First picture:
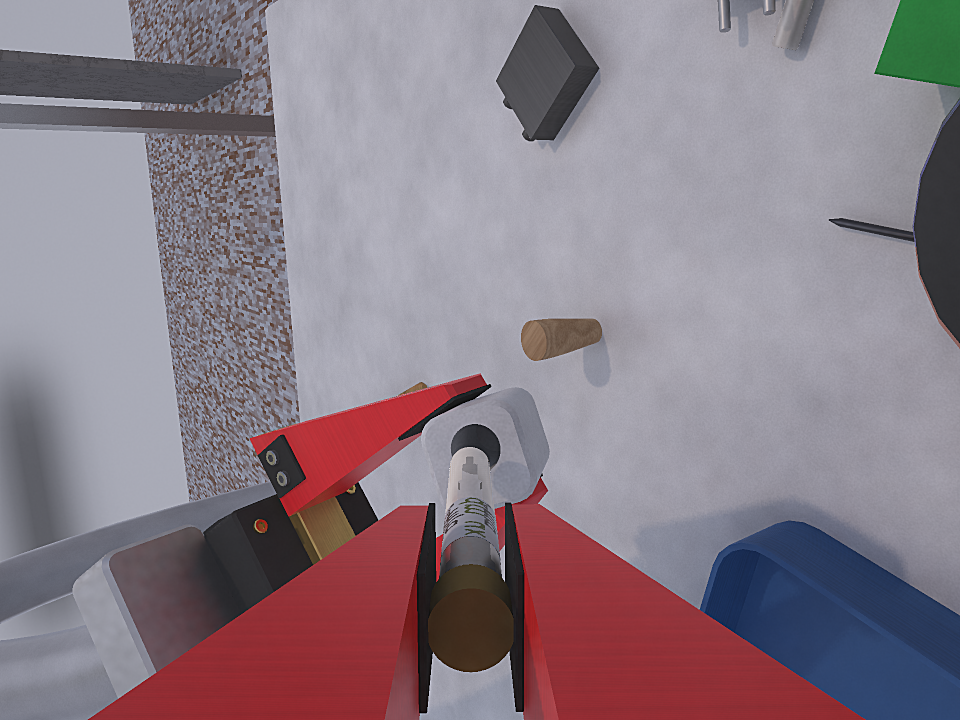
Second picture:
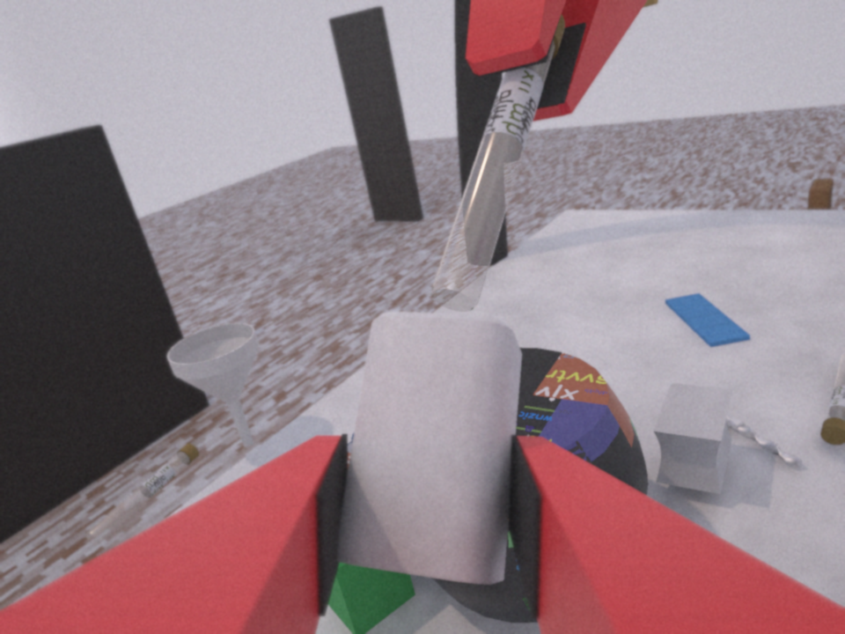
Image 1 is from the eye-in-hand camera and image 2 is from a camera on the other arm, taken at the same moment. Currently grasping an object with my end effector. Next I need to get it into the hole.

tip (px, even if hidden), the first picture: (469, 465)
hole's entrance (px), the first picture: (475, 449)
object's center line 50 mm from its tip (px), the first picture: (470, 544)
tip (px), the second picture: (453, 300)
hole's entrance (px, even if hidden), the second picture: (437, 333)
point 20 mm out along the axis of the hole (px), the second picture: (449, 239)
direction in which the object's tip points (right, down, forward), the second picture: [-0.29, 0.86, -0.41]
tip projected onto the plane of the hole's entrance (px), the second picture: (449, 332)
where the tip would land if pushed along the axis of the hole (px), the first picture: (474, 460)
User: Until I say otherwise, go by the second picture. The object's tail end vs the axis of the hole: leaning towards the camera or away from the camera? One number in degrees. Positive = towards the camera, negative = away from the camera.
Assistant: -7
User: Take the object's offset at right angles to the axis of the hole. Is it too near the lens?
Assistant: Yes
